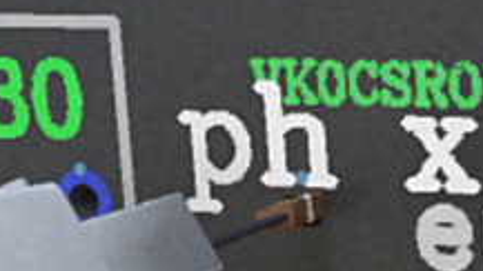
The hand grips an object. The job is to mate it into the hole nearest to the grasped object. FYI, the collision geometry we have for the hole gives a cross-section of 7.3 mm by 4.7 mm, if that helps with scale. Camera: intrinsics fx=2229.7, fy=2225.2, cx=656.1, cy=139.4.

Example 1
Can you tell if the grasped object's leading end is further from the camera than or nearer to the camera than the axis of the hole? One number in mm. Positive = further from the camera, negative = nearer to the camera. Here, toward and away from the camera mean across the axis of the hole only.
-1.5
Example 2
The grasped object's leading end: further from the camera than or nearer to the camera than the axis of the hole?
nearer
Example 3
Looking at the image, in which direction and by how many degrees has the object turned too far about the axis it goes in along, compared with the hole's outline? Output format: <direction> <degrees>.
counterclockwise 17.2
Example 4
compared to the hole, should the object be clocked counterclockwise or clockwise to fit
clockwise
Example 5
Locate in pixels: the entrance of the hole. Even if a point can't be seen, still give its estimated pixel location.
[305, 211]
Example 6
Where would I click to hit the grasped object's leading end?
[309, 206]
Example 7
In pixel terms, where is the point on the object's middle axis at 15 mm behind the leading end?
[254, 228]
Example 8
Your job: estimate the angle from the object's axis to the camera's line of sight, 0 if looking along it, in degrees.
34.1
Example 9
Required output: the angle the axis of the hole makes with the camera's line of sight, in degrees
34.3
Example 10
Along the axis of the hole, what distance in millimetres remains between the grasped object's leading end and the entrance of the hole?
0.7 mm
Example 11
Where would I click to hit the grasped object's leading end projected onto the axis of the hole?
[302, 212]
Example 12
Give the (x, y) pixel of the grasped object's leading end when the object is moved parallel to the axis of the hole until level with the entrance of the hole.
[312, 205]
